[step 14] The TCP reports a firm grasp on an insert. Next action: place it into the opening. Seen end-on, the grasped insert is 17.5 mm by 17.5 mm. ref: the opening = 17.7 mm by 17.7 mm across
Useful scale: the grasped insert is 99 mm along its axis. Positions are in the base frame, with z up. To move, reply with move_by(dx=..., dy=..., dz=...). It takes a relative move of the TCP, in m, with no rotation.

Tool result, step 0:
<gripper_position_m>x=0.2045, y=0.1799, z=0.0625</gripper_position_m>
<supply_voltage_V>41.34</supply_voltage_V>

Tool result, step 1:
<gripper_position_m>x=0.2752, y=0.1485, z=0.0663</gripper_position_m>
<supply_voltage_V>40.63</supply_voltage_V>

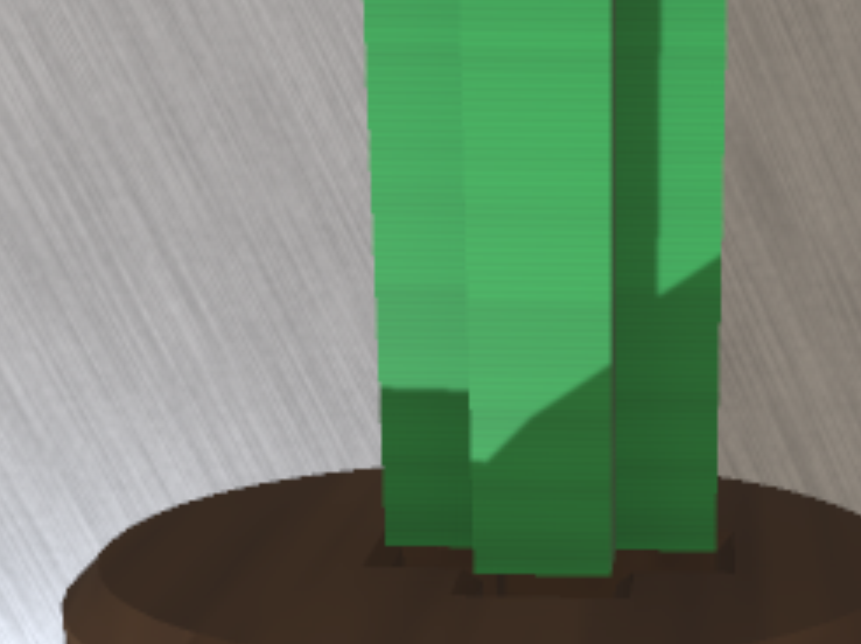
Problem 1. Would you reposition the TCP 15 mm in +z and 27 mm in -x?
move_by(dx=-0.0270, dy=0.0000, dz=0.0150)

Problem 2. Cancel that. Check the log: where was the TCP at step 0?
x=0.2045, y=0.1799, z=0.0625

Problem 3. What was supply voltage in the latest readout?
40.63 V
